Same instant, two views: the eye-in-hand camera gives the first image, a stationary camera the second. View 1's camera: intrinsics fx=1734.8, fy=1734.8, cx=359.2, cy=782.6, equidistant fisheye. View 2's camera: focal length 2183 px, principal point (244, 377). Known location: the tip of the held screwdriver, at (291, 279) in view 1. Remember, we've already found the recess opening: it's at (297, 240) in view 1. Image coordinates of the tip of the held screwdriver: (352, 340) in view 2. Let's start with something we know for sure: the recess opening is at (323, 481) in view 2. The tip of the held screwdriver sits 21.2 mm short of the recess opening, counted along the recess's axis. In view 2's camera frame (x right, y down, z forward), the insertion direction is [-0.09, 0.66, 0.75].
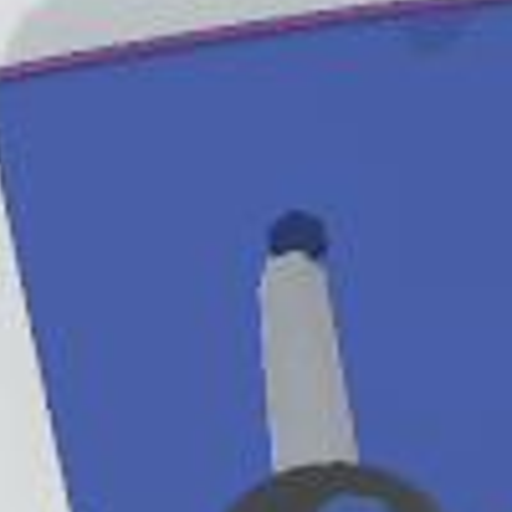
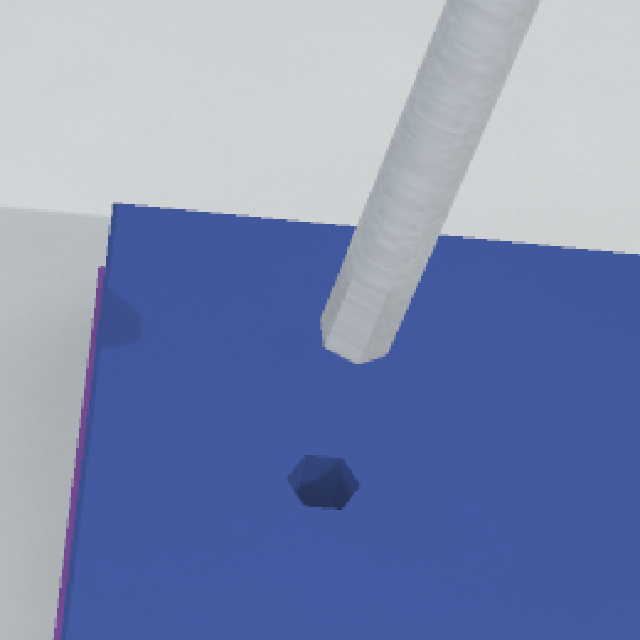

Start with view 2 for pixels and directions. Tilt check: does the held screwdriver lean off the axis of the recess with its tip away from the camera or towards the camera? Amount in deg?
Towards, 4°
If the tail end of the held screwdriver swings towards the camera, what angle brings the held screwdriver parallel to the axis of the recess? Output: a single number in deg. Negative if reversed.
4
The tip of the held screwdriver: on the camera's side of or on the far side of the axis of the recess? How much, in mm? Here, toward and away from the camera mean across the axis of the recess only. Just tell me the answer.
0 mm
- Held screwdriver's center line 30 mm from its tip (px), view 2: (454, 93)
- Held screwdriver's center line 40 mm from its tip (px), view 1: (313, 445)
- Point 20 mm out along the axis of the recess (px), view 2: (349, 348)
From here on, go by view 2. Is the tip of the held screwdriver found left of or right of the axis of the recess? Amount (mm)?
0 mm
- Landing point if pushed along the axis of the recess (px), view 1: (296, 241)
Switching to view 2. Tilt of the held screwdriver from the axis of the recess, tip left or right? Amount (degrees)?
Left, 9°
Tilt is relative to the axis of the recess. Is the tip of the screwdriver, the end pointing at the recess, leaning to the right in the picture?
No
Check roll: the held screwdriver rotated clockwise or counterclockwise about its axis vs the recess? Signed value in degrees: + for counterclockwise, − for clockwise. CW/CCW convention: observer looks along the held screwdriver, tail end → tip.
-23
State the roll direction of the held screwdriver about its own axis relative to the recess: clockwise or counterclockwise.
Clockwise
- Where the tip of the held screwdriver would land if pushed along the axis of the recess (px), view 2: (324, 483)
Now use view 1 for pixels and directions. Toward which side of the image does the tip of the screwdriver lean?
Left
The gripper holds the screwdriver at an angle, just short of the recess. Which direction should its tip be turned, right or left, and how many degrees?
Right, 4 degrees
